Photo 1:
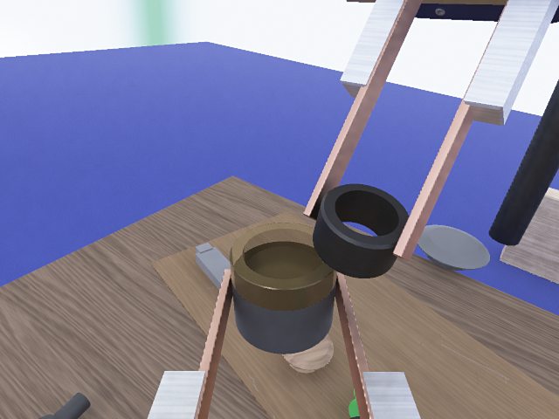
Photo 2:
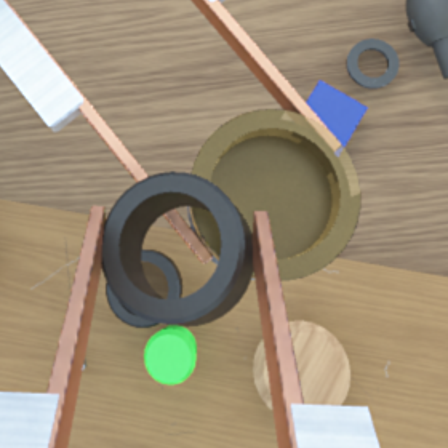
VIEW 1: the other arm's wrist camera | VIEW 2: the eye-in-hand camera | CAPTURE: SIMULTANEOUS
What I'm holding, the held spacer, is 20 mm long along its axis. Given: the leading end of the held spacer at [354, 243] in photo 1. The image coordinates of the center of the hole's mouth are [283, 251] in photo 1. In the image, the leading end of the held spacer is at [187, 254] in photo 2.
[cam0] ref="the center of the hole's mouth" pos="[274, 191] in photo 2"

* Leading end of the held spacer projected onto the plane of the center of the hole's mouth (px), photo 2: [187, 255]
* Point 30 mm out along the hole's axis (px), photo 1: [283, 196]
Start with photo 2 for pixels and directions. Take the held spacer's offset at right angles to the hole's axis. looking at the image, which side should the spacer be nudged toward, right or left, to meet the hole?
right
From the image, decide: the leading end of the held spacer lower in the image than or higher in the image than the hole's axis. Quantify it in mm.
Lower, 18.4 mm
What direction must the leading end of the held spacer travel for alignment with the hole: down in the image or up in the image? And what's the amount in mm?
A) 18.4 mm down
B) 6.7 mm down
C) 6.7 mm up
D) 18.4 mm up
D
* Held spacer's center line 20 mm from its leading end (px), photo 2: [169, 244]
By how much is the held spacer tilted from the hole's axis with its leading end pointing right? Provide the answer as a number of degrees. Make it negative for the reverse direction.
14.0
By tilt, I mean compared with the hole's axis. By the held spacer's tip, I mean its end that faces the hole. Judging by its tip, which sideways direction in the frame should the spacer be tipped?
Left
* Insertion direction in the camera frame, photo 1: [0.01, 0.86, 0.51]
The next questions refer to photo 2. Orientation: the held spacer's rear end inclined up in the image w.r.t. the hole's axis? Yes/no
Yes
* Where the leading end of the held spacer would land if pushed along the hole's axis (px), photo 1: [352, 255]
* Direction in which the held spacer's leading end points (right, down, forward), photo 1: [-0.12, 0.71, 0.69]
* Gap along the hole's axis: 6.7 mm
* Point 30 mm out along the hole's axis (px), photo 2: [291, 177]
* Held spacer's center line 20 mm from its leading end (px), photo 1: [366, 212]
